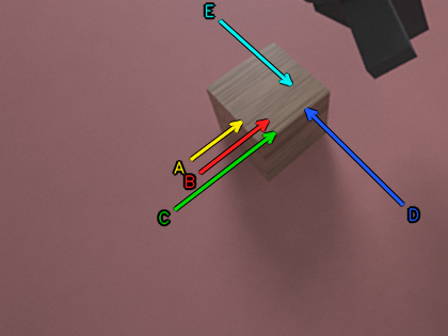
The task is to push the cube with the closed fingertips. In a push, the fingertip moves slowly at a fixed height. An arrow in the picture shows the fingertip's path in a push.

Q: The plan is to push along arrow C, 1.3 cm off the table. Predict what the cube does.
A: It slides, and turns counterclockwise by about 30° (seen from above).
